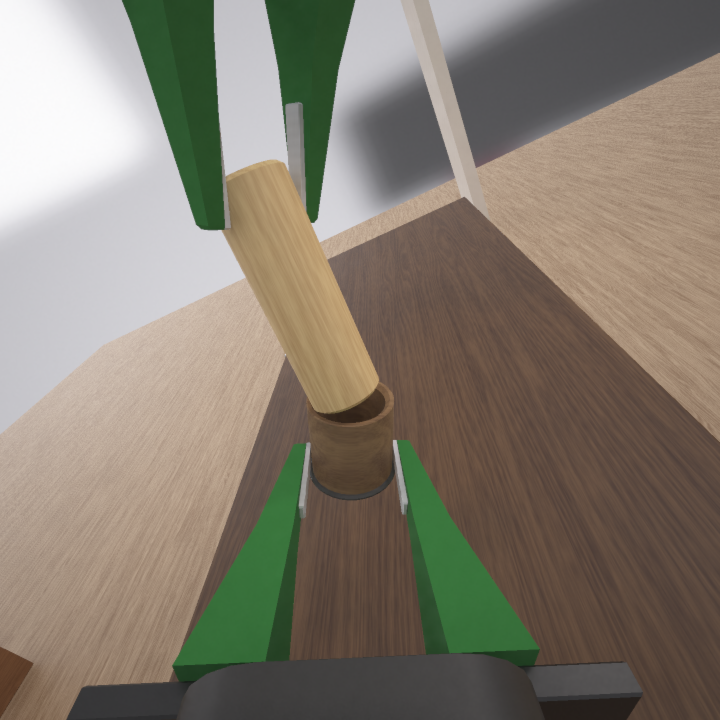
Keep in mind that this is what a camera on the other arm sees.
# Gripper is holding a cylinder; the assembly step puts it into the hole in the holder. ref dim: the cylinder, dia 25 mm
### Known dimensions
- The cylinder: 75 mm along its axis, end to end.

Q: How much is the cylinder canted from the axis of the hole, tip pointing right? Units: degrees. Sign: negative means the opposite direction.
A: 21
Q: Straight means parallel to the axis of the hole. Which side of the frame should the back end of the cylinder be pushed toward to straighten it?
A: Right
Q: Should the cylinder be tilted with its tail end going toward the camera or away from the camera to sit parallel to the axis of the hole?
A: toward
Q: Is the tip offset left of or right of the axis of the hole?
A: left
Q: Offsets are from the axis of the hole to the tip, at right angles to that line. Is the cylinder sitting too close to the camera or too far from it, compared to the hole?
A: Too close
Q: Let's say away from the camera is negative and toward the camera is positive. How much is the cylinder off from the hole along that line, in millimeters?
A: +6 mm
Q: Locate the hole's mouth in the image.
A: (350, 398)
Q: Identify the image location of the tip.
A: (347, 395)
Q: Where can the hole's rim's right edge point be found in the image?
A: (385, 396)
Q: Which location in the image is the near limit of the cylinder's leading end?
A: (345, 410)
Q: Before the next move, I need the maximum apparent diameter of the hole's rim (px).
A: 70 px
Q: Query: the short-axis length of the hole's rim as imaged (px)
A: 41 px
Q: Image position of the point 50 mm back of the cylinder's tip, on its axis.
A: (282, 260)
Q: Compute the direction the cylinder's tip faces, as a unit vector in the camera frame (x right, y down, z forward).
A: [0.39, 0.86, 0.33]
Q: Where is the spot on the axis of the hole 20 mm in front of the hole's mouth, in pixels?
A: (348, 350)
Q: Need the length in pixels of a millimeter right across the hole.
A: 2.7
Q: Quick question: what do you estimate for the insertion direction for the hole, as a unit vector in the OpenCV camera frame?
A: [0.02, 0.87, 0.49]
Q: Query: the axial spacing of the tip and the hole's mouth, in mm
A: 6 mm
